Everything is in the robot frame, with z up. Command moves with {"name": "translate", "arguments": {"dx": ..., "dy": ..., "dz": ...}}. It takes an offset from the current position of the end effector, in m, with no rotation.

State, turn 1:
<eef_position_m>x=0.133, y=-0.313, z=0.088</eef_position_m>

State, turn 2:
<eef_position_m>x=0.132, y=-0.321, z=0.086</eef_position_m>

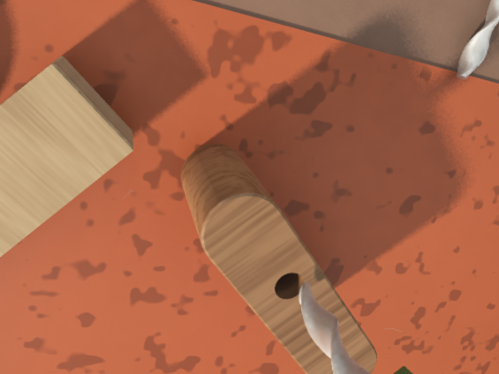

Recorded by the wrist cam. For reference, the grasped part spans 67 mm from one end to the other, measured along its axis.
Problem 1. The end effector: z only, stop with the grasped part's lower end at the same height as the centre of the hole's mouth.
{"name": "translate", "arguments": {"dx": 0.000, "dy": 0.000, "dz": -0.004}}
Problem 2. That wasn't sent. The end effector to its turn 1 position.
{"name": "translate", "arguments": {"dx": 0.001, "dy": 0.008, "dz": 0.002}}
